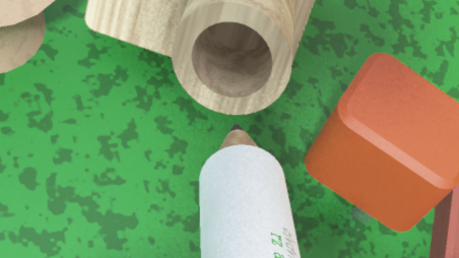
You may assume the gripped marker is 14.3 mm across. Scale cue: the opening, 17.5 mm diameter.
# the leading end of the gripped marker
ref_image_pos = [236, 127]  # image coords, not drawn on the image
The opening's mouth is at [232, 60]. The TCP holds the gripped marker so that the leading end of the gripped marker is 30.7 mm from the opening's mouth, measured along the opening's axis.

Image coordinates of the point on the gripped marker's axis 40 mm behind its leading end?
[248, 240]
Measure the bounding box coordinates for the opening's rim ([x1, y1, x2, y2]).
[191, 21, 272, 97]
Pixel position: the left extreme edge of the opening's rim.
[191, 51]
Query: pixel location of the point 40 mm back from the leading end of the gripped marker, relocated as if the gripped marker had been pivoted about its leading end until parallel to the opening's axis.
[216, 242]
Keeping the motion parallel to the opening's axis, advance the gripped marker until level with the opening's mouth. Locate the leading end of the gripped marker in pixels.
[246, 66]
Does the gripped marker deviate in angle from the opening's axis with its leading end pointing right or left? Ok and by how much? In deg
left, 7 degrees
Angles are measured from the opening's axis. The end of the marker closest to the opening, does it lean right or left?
It leans left.
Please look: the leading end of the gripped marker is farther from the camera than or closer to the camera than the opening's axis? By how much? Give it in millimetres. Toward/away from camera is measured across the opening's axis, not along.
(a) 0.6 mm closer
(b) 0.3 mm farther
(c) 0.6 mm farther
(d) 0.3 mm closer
c
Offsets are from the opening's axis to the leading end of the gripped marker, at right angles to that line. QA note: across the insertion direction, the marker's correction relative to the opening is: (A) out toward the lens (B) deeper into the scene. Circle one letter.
A
